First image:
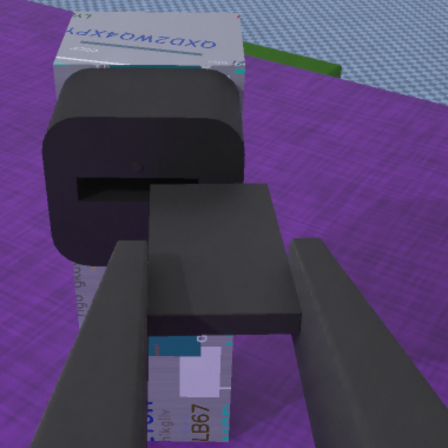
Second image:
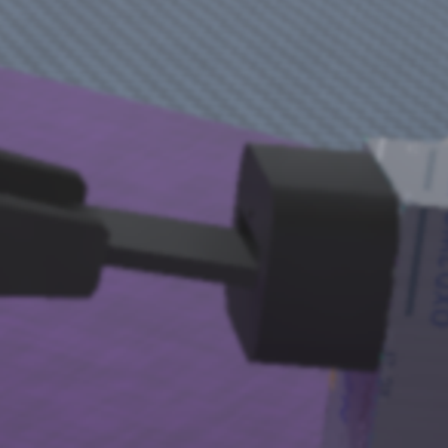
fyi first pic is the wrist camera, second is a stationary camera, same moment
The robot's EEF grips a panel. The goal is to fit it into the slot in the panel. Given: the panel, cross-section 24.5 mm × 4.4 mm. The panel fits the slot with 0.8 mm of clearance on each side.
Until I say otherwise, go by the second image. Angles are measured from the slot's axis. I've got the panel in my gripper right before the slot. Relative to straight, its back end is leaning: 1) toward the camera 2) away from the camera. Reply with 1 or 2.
1

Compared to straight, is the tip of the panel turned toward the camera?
No

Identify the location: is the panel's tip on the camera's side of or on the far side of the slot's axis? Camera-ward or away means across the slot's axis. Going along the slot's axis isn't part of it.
camera's side

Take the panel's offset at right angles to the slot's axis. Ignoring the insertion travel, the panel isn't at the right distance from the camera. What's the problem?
It's too close to the camera.

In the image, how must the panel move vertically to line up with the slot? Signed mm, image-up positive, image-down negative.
+3.5 mm

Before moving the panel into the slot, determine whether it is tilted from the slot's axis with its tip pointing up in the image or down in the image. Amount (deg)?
down, 4 degrees
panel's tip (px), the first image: x=208, y=192
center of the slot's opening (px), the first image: x=137, y=189
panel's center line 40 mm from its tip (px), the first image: x=221, y=298
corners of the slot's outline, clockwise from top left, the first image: x=76, y=177, x=198, y=178, x=198, y=202, x=78, y=201
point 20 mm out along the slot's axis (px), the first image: x=130, y=243
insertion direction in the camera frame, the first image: [0.02, -0.57, 0.82]
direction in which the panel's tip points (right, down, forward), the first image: [-0.03, -0.49, 0.87]
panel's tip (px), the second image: x=245, y=258
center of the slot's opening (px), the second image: x=248, y=240
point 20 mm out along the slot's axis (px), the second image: x=151, y=232
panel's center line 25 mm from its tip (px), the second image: x=123, y=239
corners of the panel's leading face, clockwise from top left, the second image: x=235, y=227, x=259, y=268, x=255, y=289, x=230, y=247
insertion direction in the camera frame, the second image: [1.00, 0.08, 0.05]
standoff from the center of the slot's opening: 3.1 mm
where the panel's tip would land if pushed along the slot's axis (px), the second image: x=260, y=259
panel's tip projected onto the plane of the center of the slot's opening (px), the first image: x=208, y=185

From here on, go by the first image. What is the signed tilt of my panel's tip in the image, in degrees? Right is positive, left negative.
-2°

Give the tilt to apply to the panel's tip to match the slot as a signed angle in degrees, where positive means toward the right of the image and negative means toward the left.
+2°
